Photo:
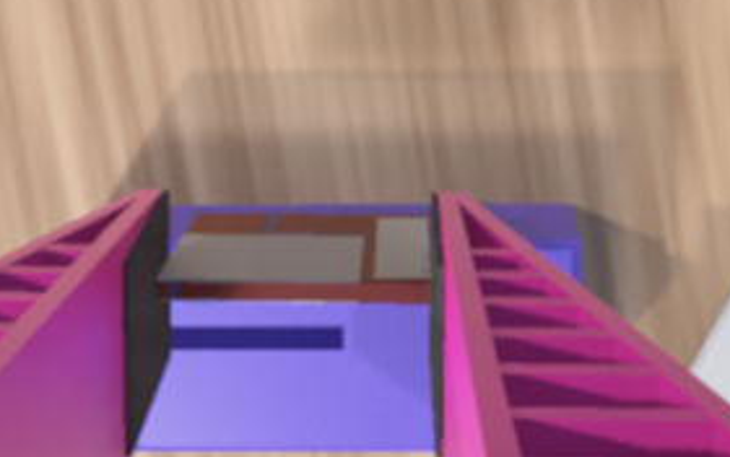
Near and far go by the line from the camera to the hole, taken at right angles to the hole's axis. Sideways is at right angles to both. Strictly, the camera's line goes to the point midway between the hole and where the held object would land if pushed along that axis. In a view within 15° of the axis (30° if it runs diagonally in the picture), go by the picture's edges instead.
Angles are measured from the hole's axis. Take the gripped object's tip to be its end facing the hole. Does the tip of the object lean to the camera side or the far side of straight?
It leans to the far side, by 3.2°.
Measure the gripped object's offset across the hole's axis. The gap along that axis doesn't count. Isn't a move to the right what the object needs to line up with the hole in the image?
No
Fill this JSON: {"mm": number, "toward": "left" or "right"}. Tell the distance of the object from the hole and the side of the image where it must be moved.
{"mm": 3.4, "toward": "left"}
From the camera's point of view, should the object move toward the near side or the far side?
Toward the far side.
